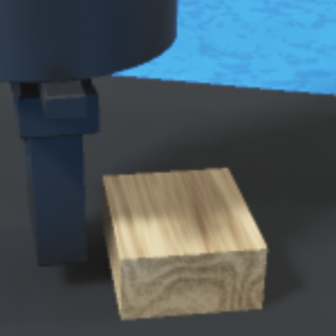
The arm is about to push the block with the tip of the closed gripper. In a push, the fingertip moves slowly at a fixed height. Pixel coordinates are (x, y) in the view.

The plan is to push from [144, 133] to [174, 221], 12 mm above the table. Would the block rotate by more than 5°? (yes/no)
no
